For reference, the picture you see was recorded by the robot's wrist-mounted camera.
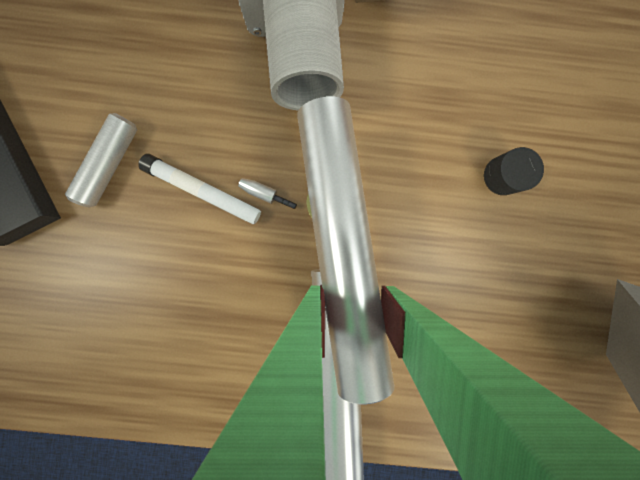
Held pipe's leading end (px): x=323, y=112
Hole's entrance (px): x=307, y=93
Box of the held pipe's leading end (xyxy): [297, 96, 350, 125]
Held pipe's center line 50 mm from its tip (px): x=340, y=220
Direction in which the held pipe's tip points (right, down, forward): [-0.15, -0.99, 0.06]
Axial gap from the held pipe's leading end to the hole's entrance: 14.0 mm
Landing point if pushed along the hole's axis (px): x=320, y=81
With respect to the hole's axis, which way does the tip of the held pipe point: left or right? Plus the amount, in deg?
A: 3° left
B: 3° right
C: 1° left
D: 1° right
A
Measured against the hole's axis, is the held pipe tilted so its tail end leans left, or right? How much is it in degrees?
Right, 3°
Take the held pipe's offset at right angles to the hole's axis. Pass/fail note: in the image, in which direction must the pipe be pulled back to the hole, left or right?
Left
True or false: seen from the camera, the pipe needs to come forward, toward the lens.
False
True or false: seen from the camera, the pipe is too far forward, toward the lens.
True
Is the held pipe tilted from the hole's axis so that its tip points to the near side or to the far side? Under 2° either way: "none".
Far side
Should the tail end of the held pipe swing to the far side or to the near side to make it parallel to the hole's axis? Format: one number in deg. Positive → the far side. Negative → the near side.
3
